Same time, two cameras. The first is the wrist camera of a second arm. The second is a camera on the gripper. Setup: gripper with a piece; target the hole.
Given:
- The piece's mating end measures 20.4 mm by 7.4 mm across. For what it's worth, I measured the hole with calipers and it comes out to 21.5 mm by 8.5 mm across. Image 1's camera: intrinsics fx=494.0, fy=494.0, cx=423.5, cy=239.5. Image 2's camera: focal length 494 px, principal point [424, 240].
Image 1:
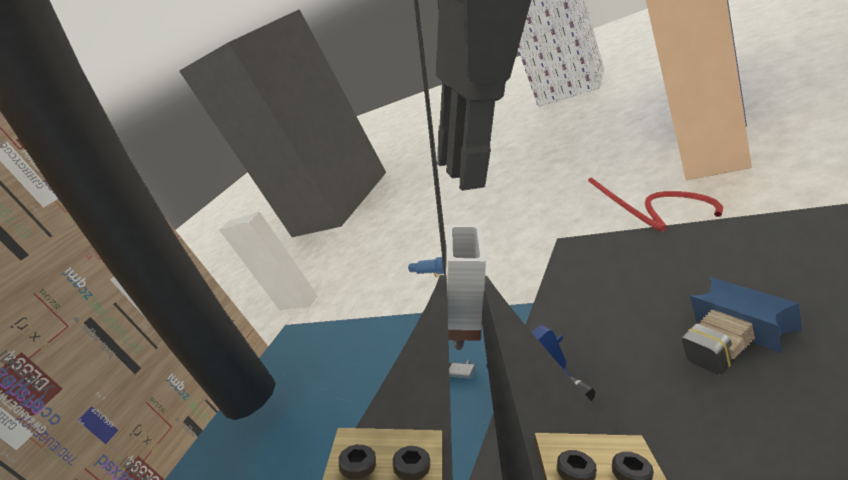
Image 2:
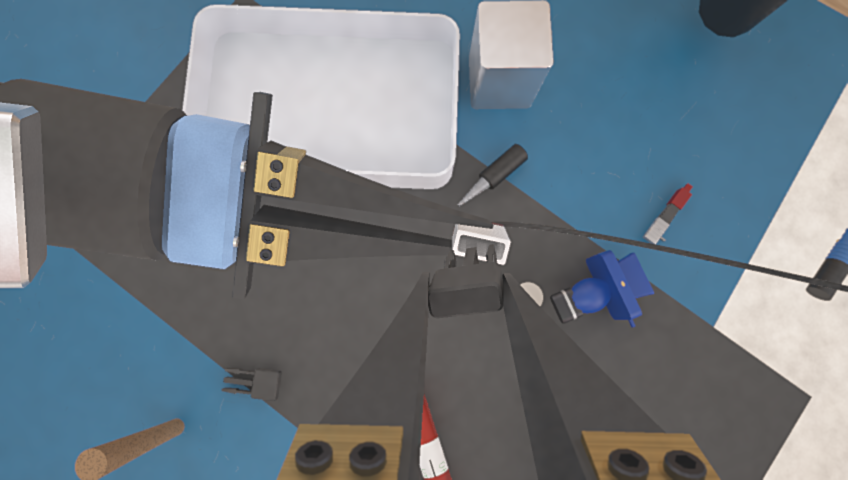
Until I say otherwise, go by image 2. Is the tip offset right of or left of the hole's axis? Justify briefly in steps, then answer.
Tip at [472, 255], hole at [481, 247]
Gap along the axis ≈ 25.2 mm
Pushed straight in, it lands at [470, 239]
Its miss has a component of 9.2 px left
Scale that way ≈ 2.19 px/mm
Offset = 9.2 / 2.19 = 4.2 mm
So: left
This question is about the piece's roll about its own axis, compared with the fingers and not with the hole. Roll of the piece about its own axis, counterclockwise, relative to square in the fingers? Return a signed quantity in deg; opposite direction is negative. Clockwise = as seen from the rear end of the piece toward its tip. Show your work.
Across its tip, its midline runs from [450, 258] to [495, 252]
Square in the fingers, that would run from [450, 254] to [495, 256]
So it's rolled about 11° counterclockwise
So: 11
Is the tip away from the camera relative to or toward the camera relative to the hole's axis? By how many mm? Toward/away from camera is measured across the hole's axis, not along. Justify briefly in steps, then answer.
Image 2: tip at [472, 255], hole at [481, 247]
Image 1: tip at [460, 175], hole at [465, 241]
Let g be the gap along the axis, d the offset away from image 2's camera, and s the offset to the right in image 2
s ≈ -4.2 mm
In image 2 it looks 2.7 mm out along the axis: 0.29 g + 0.96 d + 0.03 s = 2.7
In image 1 it looks 19.4 mm out along the axis: 0.88 g + 0.21 d + 0.43 s = 19.4
Solving: g = 25.2 mm, d = -4.7 mm
So: 4.7 mm toward
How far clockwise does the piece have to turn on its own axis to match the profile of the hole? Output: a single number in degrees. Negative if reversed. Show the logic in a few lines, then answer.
Across its tip, its midline runs from [450, 258] to [495, 252]
Matched to the hole, that would run from [451, 250] to [494, 261]
So it's rolled about 23° counterclockwise
So: 23
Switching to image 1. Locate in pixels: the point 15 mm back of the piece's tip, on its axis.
[464, 125]
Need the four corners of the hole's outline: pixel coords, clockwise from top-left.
[451, 226], [476, 227], [480, 258], [452, 258]
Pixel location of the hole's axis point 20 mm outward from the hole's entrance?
[467, 184]
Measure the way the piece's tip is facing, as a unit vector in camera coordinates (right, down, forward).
[-0.04, 0.83, 0.55]
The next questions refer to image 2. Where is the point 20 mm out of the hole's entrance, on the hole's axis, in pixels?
[484, 260]
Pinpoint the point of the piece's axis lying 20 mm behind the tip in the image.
[469, 273]
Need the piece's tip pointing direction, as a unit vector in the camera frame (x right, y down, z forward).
[0.15, -0.29, 0.95]
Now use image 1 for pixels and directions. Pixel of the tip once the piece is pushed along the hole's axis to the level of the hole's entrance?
[457, 250]
